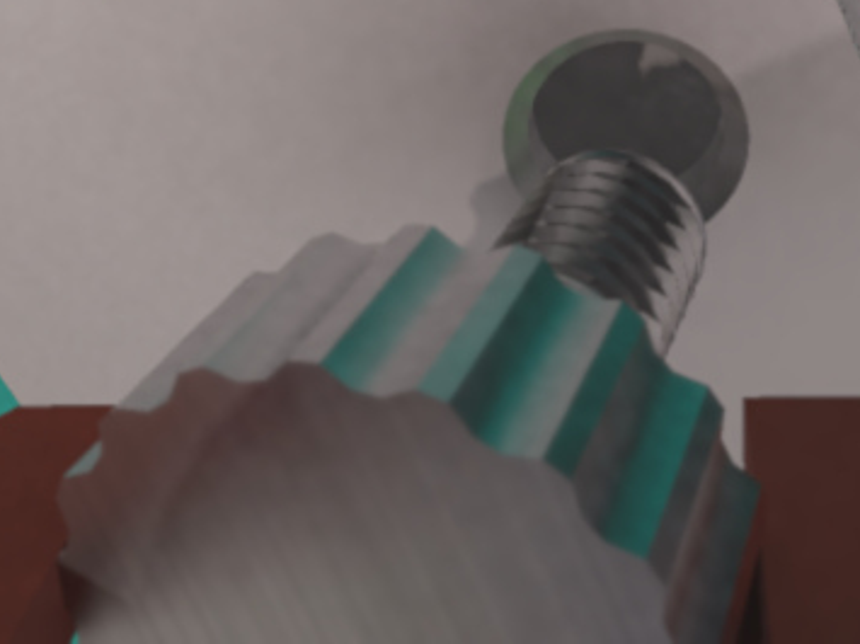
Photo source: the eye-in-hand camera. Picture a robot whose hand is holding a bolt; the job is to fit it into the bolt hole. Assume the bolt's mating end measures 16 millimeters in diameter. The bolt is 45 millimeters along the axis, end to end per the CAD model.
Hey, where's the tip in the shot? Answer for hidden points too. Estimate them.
[619, 227]
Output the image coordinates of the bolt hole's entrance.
[625, 142]
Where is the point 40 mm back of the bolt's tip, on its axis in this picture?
[408, 603]
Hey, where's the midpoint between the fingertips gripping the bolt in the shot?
[448, 425]
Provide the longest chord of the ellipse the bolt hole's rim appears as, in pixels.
200 px
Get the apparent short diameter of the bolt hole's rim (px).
177 px
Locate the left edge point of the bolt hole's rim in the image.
[526, 139]
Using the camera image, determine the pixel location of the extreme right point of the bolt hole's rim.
[725, 145]
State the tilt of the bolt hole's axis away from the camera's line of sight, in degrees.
29 degrees
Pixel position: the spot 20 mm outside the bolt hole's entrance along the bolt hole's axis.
[621, 283]
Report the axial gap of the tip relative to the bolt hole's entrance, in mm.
2.1 mm
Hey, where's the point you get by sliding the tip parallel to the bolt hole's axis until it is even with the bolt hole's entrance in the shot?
[620, 214]
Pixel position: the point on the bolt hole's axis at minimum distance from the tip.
[625, 155]
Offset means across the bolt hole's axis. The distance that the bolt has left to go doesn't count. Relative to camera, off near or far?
Far
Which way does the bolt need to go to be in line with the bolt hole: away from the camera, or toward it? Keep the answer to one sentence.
It needs to go toward the camera.
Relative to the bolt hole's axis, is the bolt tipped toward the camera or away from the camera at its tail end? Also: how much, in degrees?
Toward, 1 degree
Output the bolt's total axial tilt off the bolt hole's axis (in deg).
16 degrees
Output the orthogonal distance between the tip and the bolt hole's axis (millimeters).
7.0 mm
